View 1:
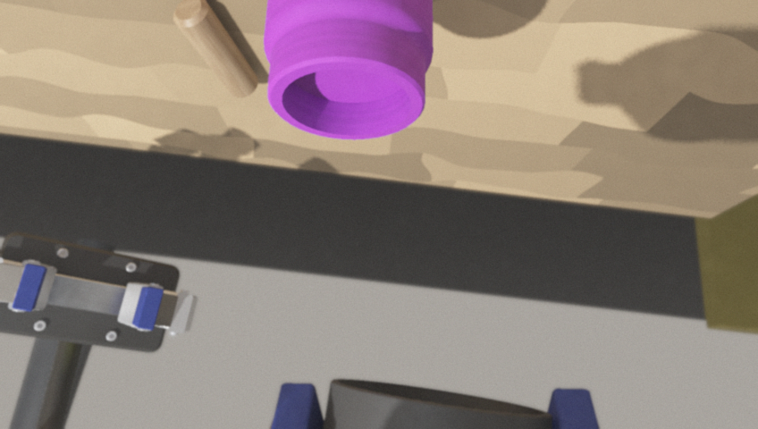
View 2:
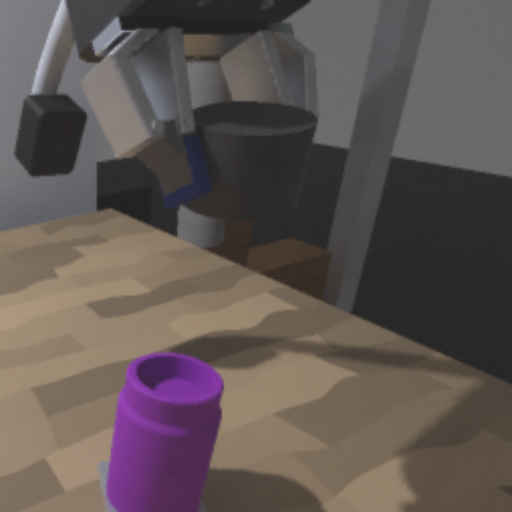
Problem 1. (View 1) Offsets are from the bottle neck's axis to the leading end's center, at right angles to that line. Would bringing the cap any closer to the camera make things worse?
Yes
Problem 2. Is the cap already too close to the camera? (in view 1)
Yes
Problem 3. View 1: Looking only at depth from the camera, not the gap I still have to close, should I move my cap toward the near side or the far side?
Toward the far side.
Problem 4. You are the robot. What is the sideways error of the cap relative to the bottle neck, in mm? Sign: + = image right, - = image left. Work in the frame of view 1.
+23.2 mm
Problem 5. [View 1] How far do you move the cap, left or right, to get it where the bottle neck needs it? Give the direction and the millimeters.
23.2 mm left
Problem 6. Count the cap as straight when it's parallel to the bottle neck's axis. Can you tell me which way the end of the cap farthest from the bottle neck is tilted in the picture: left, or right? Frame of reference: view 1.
Left
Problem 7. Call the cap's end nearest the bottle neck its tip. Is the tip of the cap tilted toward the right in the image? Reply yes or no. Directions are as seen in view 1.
yes
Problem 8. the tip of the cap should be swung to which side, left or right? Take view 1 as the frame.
left
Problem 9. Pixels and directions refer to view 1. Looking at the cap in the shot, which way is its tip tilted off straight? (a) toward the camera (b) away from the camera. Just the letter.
a
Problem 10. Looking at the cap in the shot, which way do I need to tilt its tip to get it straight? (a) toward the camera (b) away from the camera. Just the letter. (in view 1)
b
